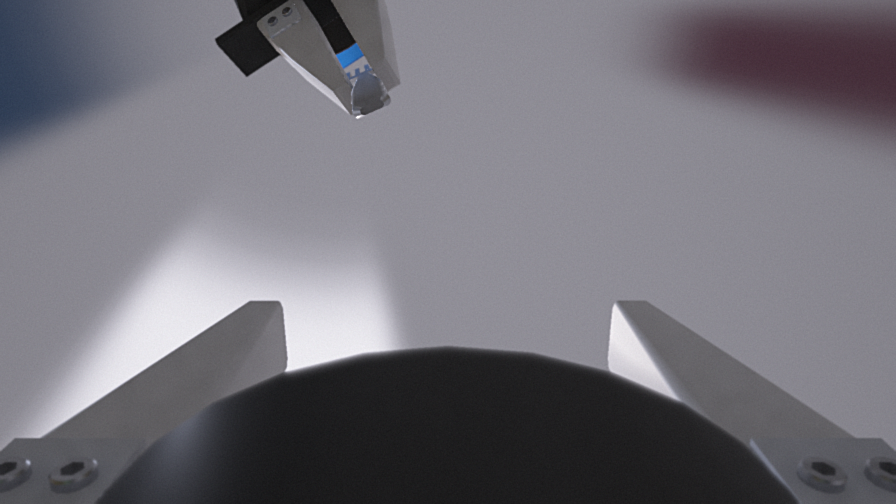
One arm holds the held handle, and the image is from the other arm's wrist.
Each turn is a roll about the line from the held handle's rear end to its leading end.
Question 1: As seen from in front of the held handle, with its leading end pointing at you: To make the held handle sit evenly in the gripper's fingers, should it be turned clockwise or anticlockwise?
anticlockwise
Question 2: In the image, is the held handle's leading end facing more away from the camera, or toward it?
toward
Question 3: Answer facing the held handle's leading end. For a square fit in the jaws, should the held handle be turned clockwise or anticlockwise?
anticlockwise
